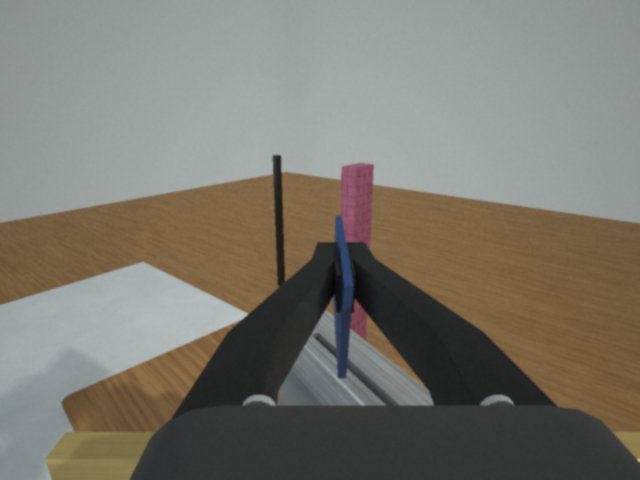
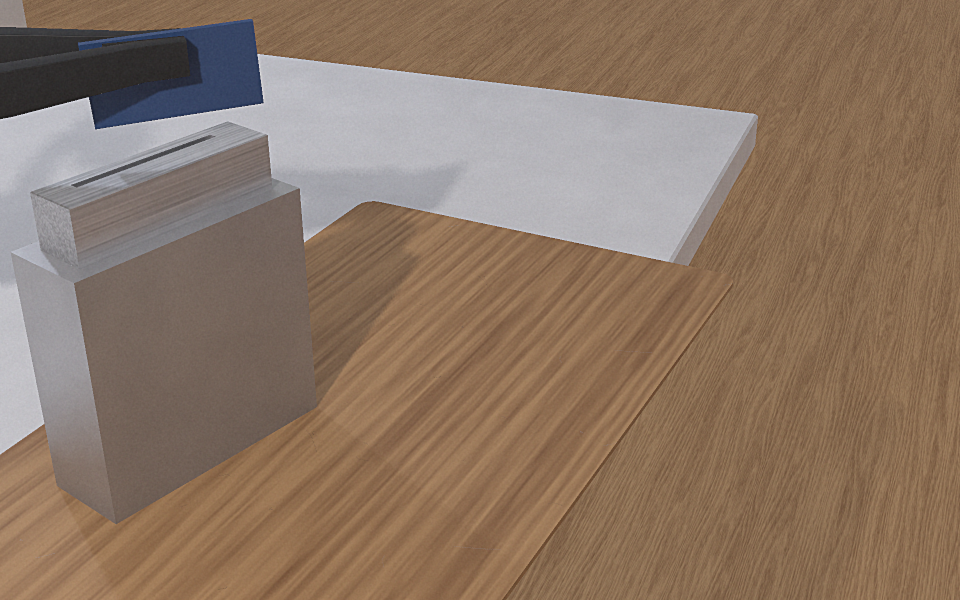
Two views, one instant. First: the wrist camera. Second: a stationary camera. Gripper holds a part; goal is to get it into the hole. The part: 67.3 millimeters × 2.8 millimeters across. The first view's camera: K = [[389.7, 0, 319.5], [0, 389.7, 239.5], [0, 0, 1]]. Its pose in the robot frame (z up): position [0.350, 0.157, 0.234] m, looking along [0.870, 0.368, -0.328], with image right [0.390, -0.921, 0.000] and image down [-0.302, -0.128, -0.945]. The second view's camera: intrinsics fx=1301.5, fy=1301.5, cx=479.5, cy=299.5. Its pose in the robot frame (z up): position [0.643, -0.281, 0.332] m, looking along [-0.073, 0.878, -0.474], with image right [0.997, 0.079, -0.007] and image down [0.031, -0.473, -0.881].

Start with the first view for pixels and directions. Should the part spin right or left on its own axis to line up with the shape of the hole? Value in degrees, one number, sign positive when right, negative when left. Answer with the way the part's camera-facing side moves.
32

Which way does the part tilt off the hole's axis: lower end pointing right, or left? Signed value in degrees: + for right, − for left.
-2

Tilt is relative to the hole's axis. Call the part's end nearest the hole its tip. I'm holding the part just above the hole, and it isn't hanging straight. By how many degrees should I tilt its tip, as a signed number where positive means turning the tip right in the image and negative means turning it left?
2°

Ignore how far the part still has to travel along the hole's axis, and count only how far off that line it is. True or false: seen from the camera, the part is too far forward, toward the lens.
False

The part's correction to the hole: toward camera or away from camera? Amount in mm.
Toward camera, 15.3 mm.

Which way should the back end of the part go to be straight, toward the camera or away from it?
Away from the camera, by 2°.
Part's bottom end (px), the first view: [337, 321]
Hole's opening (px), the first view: [360, 375]
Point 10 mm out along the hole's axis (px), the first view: [361, 353]
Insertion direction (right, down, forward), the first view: [0.00, 0.94, 0.33]
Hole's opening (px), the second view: [146, 159]
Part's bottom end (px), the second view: [180, 115]
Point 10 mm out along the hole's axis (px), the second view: [143, 136]
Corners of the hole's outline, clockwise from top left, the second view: [70, 185], [209, 134], [216, 136], [76, 187]
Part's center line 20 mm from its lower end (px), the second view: [172, 68]
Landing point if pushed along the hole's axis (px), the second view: [184, 147]
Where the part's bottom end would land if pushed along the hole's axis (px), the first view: [337, 350]

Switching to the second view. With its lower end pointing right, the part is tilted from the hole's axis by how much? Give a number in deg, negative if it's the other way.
2

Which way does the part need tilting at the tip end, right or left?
Left
